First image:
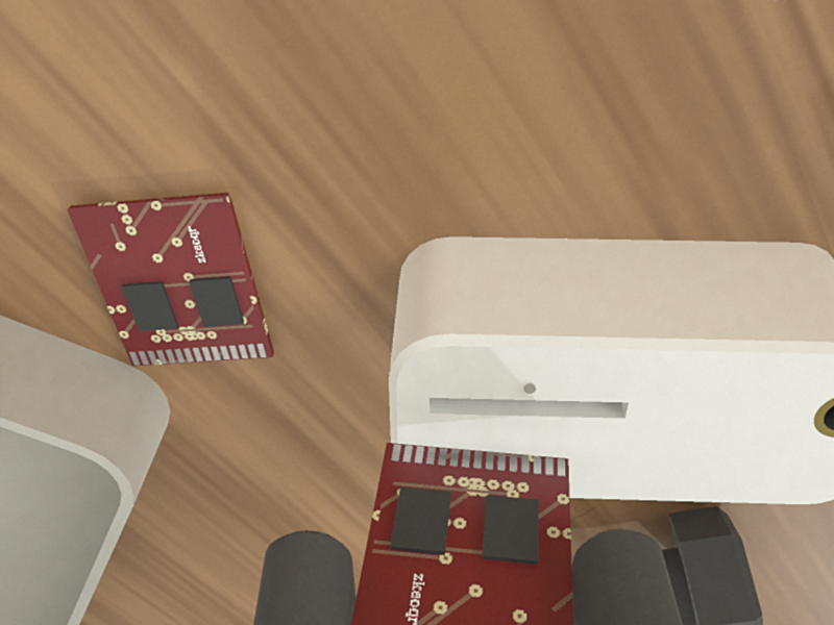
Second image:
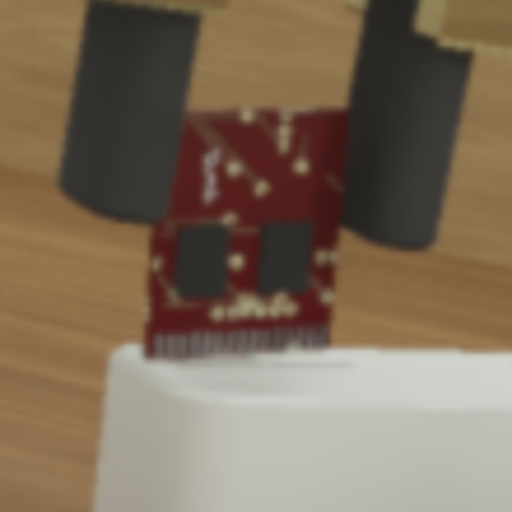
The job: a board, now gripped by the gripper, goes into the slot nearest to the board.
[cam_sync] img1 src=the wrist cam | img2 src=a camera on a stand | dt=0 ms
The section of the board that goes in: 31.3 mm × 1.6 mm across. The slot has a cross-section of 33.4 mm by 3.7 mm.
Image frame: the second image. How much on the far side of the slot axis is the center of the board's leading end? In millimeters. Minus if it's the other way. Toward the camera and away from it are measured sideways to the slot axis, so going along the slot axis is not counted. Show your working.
The second image: leading end at (236, 354), slot at (261, 363)
The first image: leading end at (476, 452), slot at (527, 408)
Let g be the gap along the axis, d the offset away from the second image's camera, and s the offset to the right in the second image
s ≈ -4.1 mm
In the second image it looks 1.0 mm out along the axis: 0.98 g + 0.19 d = 1.0
In the first image it looks 6.8 mm out along the axis: 0.68 g - 0.6 d + 0.42 s = 6.8
Solving: g = 3.1 mm, d = -10.7 mm
Final answer: -10.7
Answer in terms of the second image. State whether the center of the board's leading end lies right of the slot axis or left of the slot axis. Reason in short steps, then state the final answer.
Leading end at (236, 354), slot at (261, 363)
Gap along the axis ≈ 3.1 mm
Pushed straight in, it lands at (234, 373)
Its miss has a component of 25.9 px left
Scale that way ≈ 6.34 px/mm
Offset = 25.9 / 6.34 = 4.1 mm
Final answer: Left
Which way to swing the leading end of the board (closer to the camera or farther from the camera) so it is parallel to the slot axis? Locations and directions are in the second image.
Closer
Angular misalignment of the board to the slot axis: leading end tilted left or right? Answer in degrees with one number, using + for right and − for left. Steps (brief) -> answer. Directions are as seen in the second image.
Leading end at (236, 354)
30 mm back along its center line: (251, 165)
If it were straight, that would be at (259, 162)
The difference has a component of 7.6 px left
At about 6.56 px/mm, that's 7.6 / 6.56 = 1.2 mm
Its back end leans asin(1.2 / 30) = 2° that way, so its leading end points right
Final answer: 2
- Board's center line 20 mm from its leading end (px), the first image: (468, 553)
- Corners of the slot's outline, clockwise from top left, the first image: (429, 397), (628, 402), (625, 418), (429, 413)
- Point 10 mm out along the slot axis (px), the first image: (532, 451)
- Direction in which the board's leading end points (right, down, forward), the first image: [0.12, -0.64, 0.76]
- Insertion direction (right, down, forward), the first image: [0.04, -0.59, 0.81]
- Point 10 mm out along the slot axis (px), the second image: (269, 302)
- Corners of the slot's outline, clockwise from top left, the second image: (161, 358), (349, 363), (359, 368), (171, 364)
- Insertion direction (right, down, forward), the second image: [-0.12, 0.96, 0.24]
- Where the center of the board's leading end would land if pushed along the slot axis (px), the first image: (476, 439)
